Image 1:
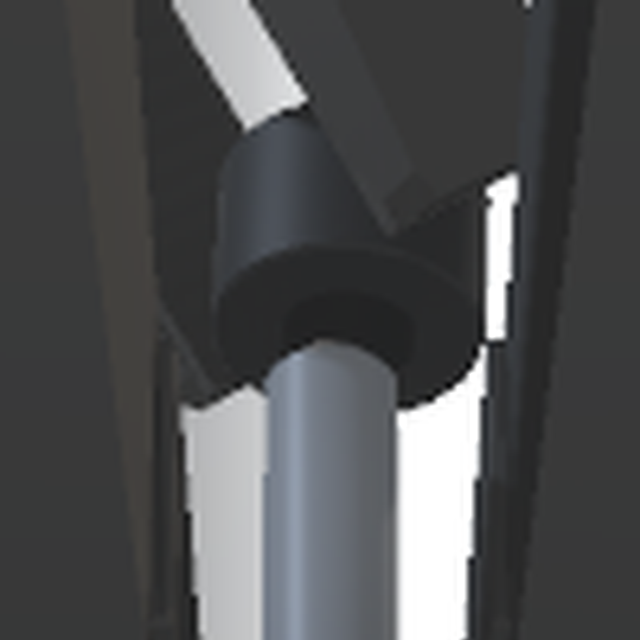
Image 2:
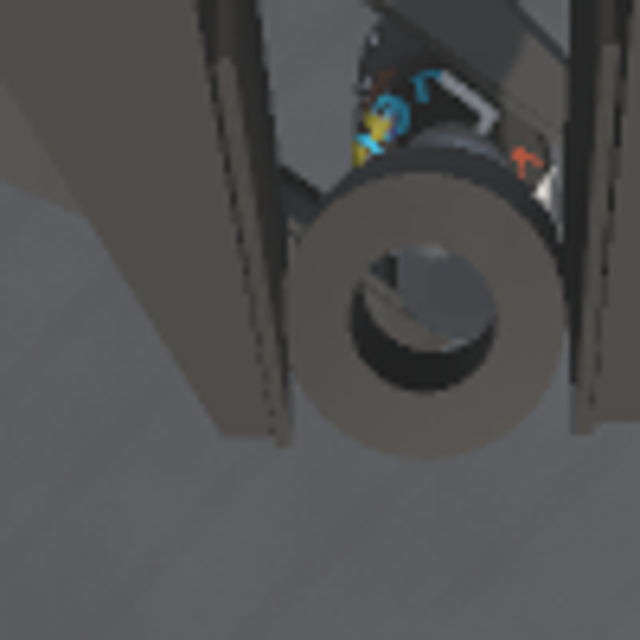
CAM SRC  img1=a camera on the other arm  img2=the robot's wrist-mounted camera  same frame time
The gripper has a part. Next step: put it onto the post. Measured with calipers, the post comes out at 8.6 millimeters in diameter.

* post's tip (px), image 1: [331, 365]
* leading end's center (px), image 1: [348, 338]
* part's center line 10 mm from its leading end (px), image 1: [355, 199]
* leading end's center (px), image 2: [432, 282]
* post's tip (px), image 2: [461, 280]
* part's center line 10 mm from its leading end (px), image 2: [422, 319]
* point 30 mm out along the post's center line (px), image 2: [473, 401]
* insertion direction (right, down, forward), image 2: [-0.02, -0.46, 0.89]
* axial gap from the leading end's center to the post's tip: 1 mm
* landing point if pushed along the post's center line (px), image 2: [432, 279]
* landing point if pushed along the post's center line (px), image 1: [348, 348]
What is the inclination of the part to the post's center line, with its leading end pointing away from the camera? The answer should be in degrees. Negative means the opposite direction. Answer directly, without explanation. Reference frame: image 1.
+3
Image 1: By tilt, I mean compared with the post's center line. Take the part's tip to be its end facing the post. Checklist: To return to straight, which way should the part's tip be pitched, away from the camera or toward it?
The tip should be pitched 3° toward the camera.
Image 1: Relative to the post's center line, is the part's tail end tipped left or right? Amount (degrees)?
right, 3°
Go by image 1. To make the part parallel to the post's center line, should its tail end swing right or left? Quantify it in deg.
left, 3°
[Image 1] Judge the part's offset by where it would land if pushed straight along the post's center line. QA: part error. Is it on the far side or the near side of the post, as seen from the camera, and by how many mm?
Near side, 2 mm
